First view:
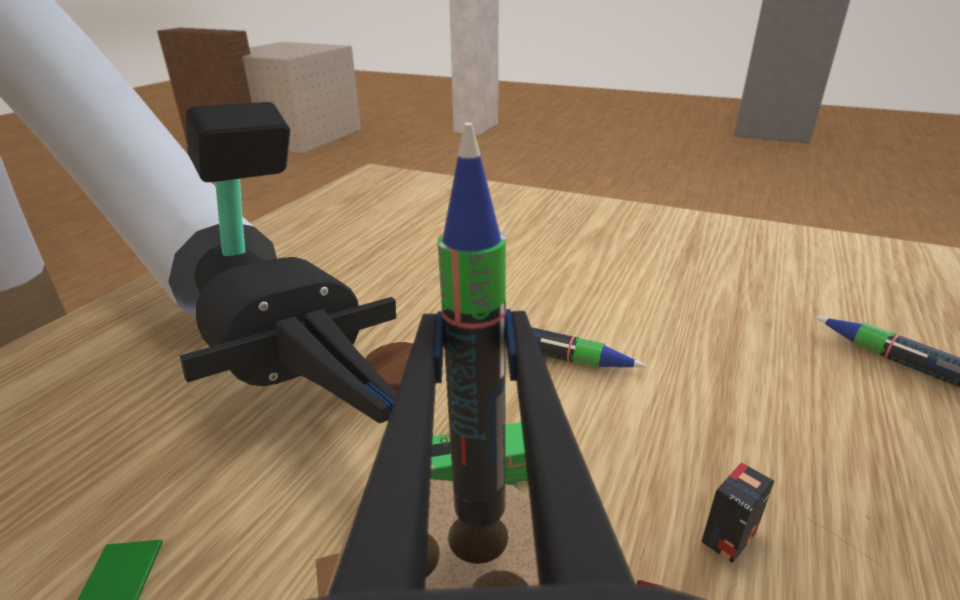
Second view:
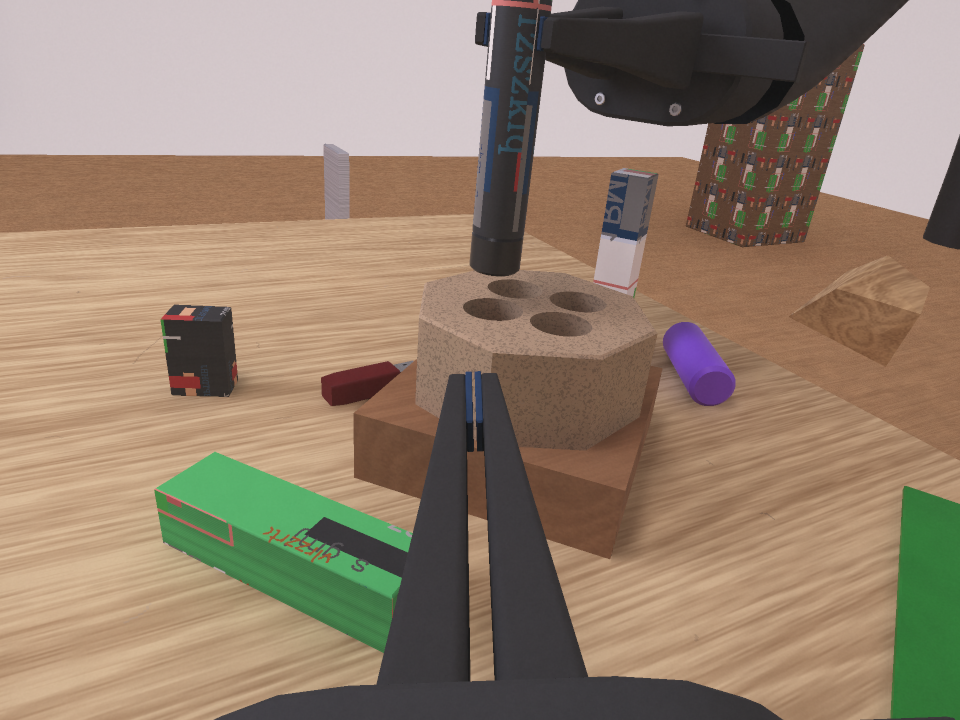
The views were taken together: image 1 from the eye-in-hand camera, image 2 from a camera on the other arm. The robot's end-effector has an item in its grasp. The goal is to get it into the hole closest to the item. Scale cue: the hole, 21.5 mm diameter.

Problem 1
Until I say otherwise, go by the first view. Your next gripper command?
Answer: It's lined up and straight, so push it straight in.
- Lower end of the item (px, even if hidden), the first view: (479, 507)
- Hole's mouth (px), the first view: (478, 536)
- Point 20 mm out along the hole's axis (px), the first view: (477, 497)
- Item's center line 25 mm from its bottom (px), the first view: (478, 454)
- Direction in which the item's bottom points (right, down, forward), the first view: [0.02, 0.86, 0.51]
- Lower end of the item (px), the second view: (494, 268)
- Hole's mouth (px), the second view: (493, 309)
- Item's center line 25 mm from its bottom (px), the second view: (501, 196)
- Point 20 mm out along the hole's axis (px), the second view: (498, 254)
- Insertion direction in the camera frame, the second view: [-0.08, 0.90, 0.44]
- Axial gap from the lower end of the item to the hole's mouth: 14.8 mm
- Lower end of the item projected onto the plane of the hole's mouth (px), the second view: (490, 308)
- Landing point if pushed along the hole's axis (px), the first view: (480, 535)
